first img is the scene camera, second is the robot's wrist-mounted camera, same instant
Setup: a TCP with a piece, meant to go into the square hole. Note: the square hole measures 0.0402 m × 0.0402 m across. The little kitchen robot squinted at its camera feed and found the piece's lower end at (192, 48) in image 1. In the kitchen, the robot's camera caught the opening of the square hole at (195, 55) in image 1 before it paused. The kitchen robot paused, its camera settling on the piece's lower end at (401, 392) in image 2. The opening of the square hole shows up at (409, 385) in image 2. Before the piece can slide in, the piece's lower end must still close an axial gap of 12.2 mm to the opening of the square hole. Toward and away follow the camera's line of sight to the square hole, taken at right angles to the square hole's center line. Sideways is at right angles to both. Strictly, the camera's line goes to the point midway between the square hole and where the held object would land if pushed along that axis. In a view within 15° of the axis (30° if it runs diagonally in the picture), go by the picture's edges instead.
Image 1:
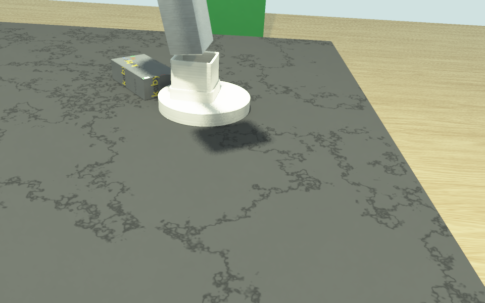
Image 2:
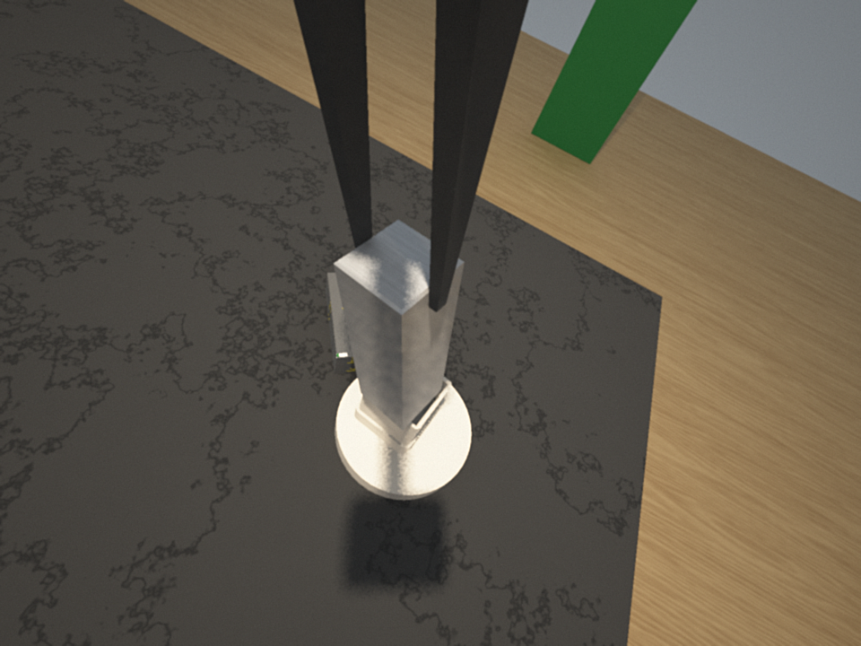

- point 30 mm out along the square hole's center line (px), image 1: (195, 28)
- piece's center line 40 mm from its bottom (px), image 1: (184, 11)
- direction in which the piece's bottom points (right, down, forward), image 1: [0.13, 0.81, 0.58]
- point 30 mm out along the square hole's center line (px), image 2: (420, 363)
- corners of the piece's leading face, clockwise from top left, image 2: (363, 393), (400, 359), (438, 390), (402, 428)
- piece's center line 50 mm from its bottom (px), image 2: (400, 351)
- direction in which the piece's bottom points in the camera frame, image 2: [-0.05, 0.57, 0.82]
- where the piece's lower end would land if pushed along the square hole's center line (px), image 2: (397, 400)
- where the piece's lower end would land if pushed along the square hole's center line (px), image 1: (192, 59)
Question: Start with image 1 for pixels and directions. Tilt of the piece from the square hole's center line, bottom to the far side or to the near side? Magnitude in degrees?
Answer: far side, 6°
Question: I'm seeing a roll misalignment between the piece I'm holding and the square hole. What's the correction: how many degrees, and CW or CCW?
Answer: 7° CCW
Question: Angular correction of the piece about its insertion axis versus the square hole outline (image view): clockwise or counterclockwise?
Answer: counterclockwise
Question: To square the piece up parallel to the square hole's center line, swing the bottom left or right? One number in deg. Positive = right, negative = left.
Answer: -11
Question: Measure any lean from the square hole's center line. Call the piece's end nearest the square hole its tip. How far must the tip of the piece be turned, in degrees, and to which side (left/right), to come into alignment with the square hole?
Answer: 11 degrees, left
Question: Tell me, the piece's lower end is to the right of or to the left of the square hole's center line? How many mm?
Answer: left, 3.4 mm
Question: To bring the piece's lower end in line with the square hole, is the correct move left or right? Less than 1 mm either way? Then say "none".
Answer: right
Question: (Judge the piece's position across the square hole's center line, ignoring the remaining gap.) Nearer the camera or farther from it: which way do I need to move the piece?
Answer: Farther from it.
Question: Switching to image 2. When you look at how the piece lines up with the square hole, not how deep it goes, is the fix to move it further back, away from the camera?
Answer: Yes
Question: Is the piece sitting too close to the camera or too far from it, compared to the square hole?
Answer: Too close
